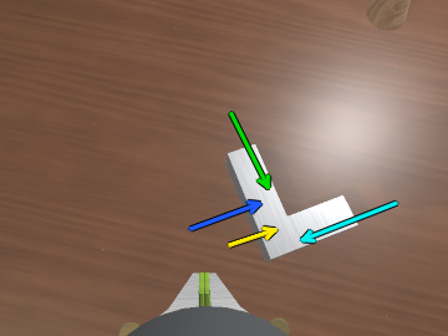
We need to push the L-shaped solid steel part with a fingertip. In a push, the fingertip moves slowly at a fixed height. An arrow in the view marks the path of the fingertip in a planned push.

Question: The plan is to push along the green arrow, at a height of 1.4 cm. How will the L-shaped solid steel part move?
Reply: It slides along with almost no turn.
